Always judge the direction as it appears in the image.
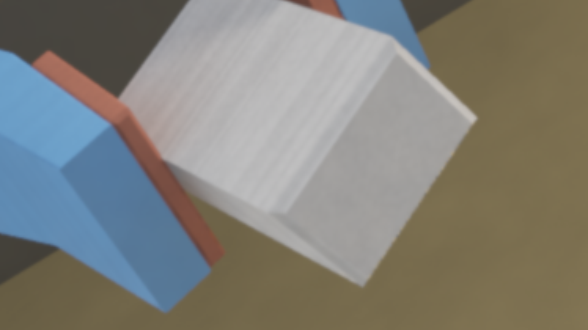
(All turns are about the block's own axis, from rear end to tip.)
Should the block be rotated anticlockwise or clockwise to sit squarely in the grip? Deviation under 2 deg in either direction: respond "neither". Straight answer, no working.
clockwise
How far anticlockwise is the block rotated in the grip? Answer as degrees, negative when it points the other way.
+14
